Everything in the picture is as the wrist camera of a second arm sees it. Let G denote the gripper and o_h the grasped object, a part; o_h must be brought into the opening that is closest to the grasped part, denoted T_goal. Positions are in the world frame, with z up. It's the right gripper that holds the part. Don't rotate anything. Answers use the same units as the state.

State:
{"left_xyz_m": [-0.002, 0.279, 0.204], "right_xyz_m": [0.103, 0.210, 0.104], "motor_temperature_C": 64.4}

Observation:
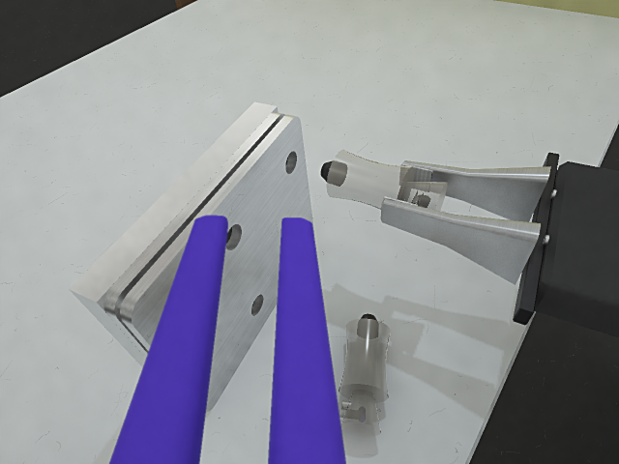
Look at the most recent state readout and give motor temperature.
64.4 C

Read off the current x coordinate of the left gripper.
-0.002
